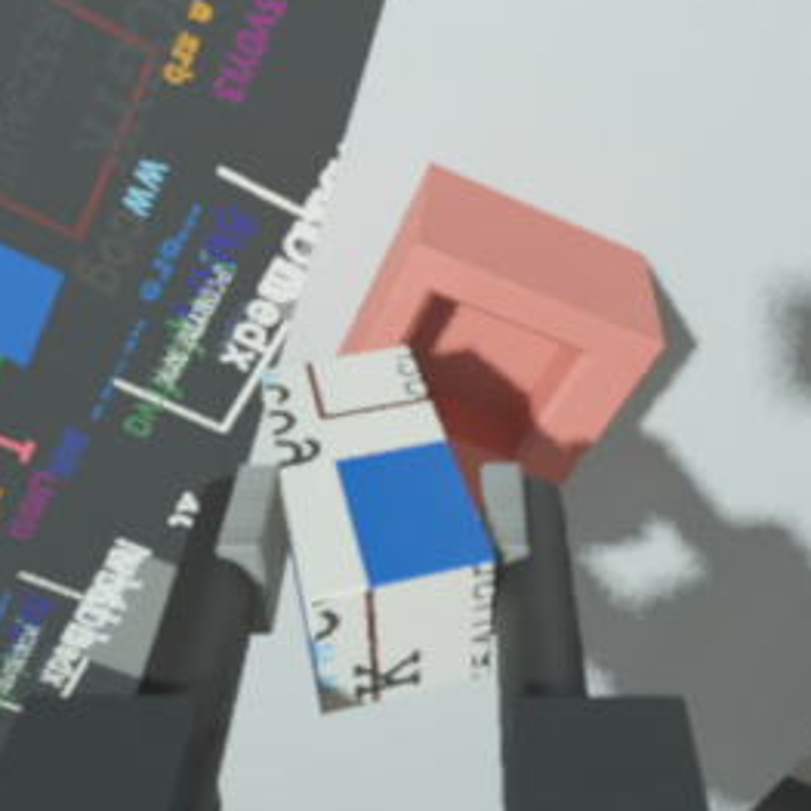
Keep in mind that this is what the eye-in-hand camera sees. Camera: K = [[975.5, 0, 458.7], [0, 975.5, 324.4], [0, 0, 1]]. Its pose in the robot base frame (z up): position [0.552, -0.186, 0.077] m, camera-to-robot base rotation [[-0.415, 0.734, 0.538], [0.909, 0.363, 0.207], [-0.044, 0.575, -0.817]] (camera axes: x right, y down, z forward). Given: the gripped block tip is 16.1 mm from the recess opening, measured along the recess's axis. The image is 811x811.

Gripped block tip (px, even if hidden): (338, 413)
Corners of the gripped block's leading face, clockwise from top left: (262, 370), (403, 347), (407, 451), (277, 476)
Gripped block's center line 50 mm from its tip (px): (394, 604)
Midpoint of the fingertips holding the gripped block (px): (383, 506)
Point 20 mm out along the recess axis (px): (471, 448)
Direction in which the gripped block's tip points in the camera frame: [-0.28, -0.55, 0.78]
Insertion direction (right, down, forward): [0.04, -0.57, 0.82]
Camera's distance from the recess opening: 21.4 cm
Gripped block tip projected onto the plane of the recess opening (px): (349, 365)
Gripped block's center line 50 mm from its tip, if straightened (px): (294, 613)
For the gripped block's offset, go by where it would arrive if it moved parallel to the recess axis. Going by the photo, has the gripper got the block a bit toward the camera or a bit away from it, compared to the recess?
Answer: A bit toward the camera, 1.4 mm.
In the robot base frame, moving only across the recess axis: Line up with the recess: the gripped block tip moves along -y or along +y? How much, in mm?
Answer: +y, 26.8 mm
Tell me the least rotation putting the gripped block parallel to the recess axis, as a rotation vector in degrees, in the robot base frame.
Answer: [17, 8, 0]
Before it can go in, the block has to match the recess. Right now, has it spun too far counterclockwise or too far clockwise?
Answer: counterclockwise
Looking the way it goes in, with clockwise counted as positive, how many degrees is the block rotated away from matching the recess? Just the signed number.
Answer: -24.1
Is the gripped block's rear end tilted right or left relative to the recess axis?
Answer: Right
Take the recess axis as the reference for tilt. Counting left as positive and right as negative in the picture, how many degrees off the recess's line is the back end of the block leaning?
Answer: -18.6°
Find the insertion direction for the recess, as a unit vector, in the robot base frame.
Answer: [0.00, 0.00, -1.00]
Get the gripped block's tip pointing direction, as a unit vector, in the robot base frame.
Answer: [0.13, -0.29, -0.95]
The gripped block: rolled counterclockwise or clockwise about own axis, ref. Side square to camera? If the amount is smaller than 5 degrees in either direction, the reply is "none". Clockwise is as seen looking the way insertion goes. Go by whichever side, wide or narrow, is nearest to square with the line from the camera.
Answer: Clockwise
